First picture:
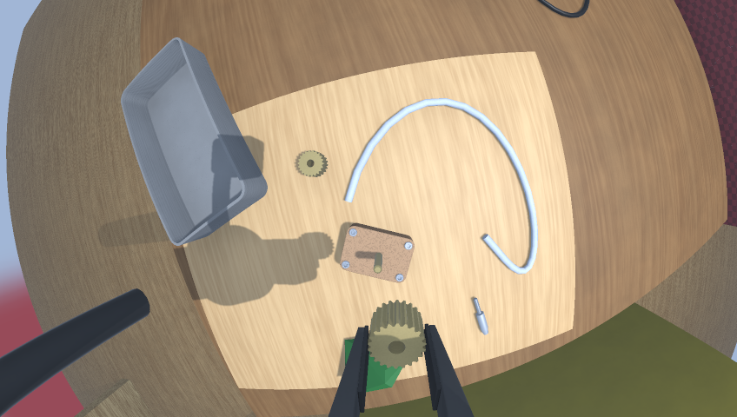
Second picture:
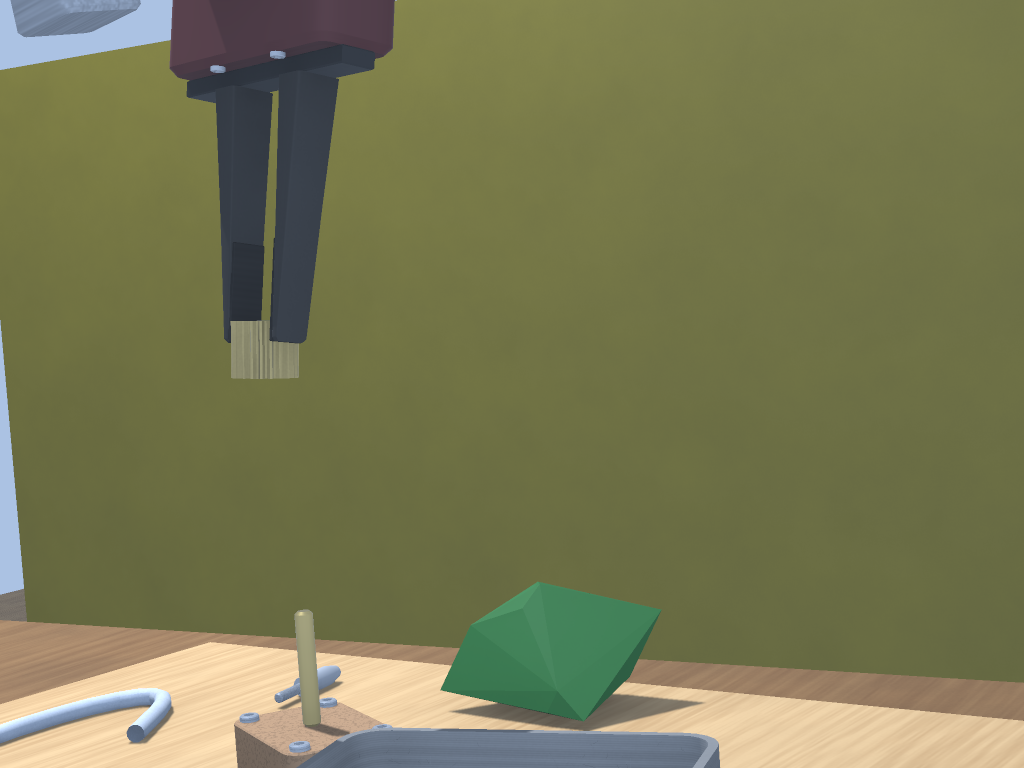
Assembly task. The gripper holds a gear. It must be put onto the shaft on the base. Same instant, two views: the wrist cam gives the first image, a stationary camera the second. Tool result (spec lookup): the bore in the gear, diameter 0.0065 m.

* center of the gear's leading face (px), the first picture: (396, 321)
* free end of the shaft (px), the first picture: (377, 269)
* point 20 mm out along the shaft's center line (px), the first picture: (376, 279)
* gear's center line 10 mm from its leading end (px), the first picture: (396, 334)
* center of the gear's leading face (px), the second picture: (265, 377)
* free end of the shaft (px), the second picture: (303, 610)
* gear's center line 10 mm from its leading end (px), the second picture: (264, 347)
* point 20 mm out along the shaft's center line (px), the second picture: (298, 551)
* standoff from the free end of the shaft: 78 mm
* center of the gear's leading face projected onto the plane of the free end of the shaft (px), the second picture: (283, 608)
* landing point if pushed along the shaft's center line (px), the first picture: (392, 268)

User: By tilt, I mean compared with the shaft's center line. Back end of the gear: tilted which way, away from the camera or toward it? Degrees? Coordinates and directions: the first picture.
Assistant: Away from the camera, 4°

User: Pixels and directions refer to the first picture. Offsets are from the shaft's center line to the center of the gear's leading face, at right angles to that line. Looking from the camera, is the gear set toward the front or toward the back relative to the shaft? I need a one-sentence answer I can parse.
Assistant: It is set toward the front.

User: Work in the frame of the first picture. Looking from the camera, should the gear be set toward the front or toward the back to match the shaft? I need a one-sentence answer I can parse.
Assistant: It should be set toward the back.

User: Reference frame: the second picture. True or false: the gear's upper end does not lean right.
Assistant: false

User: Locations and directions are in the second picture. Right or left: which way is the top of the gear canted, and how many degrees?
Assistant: Right, 4 degrees
